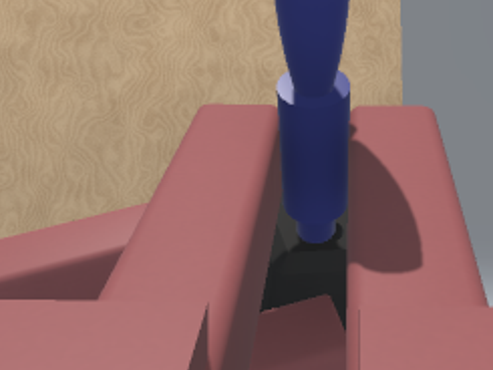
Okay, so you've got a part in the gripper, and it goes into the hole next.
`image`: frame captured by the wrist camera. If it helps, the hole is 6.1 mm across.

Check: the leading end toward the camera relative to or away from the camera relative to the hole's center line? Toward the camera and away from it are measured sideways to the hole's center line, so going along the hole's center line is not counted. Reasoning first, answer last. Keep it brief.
Leading end at (315, 230), hole at (323, 229)
Gap along the axis ≈ 0.7 mm
Pushed straight in, it lands at (315, 234)
Its miss has a component of 6.0 px toward the camera
Scale that way ≈ 3.97 px/mm
Offset = 6.0 / 3.97 = 1.5 mm
So: toward
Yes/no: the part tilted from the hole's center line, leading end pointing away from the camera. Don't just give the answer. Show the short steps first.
If it were straight, the part would be seen about 56° from end-on
It's seen about 46° from end-on
Its tail end leans 56 - 46 = 10° toward the camera, so its leading end points away from the camera
So: yes
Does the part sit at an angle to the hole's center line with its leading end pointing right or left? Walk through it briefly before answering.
Leading end at (315, 230)
30 mm back along its center line: (313, 56)
If it were straight, that would be at (343, 39)
The difference has a component of 27.2 px left
At about 7.58 px/mm, that's 27.2 / 7.58 = 3.6 mm
Its tail end leans asin(3.6 / 30) = 7° that way, so its leading end points right
So: right
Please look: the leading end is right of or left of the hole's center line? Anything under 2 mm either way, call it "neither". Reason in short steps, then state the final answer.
Leading end at (315, 230), hole at (323, 229)
Gap along the axis ≈ 0.7 mm
Pushed straight in, it lands at (315, 234)
Its miss has a component of 7.1 px left
Scale that way ≈ 6.9 px/mm
Offset = 7.1 / 6.9 = 1.0 mm
So: neither
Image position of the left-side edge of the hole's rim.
(302, 226)
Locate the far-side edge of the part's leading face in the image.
(317, 216)
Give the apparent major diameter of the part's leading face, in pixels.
38 px
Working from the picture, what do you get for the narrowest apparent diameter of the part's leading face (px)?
27 px
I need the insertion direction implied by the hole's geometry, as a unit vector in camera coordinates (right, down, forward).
[-0.13, 0.94, 0.31]
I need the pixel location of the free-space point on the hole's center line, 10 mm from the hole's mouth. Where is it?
(332, 169)
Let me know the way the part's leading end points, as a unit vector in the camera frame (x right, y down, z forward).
[0.01, 0.88, 0.47]
